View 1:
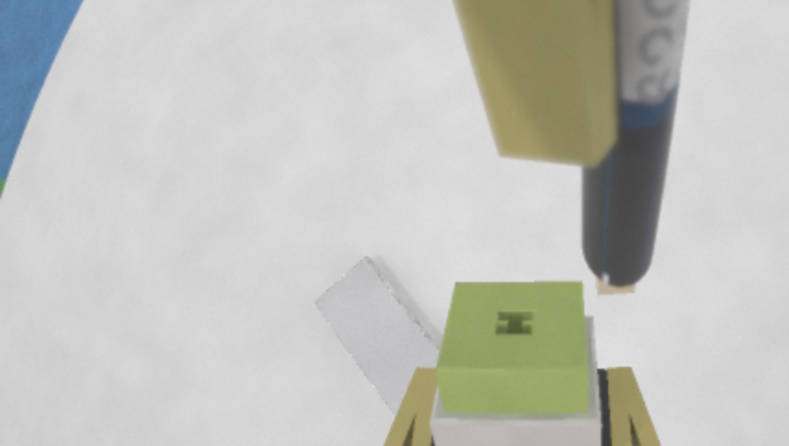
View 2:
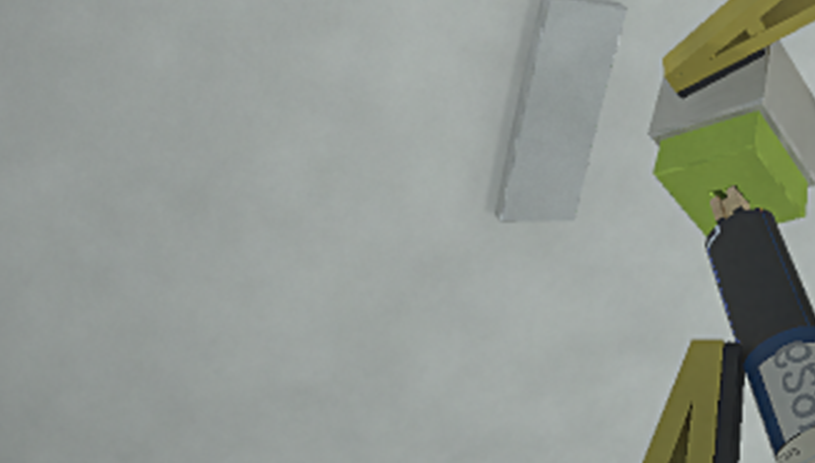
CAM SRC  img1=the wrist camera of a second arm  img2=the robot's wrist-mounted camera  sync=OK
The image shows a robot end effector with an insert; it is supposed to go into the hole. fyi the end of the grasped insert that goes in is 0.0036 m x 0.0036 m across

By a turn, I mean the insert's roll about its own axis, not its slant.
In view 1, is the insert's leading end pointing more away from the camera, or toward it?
Away

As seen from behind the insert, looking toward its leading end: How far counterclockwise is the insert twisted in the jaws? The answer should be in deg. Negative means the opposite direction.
25

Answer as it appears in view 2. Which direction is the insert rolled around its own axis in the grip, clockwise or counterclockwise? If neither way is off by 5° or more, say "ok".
Counterclockwise

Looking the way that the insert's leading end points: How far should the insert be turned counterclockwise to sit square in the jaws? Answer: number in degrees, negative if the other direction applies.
-25

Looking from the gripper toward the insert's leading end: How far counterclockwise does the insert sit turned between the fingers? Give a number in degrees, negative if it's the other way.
25
